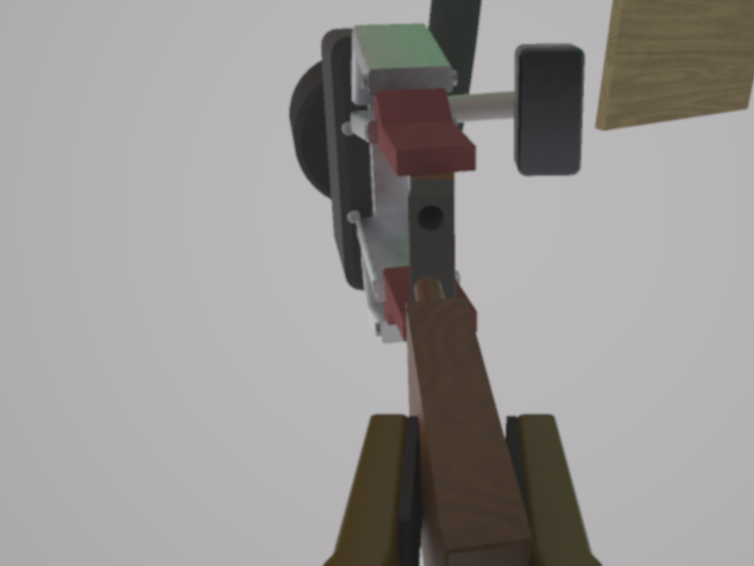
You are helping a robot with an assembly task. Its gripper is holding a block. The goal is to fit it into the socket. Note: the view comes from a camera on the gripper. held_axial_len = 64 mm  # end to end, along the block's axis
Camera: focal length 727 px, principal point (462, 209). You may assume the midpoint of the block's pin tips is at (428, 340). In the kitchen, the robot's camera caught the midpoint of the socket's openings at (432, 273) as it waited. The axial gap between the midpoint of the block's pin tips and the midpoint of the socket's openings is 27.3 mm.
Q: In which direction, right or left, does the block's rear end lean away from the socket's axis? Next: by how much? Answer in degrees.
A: Right, 10.1°
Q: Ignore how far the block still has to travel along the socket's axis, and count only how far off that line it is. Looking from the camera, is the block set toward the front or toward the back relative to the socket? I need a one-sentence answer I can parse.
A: It is set toward the back.
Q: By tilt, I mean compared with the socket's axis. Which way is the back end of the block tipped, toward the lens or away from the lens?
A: Away from the lens
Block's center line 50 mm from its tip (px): (467, 553)
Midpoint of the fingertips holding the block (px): (462, 467)
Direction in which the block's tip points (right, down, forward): [-0.16, -0.51, 0.84]
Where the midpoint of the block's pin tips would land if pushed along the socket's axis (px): (432, 284)
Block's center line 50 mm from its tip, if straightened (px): (414, 512)
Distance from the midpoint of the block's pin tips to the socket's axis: 3.0 mm
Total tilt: 14.4°
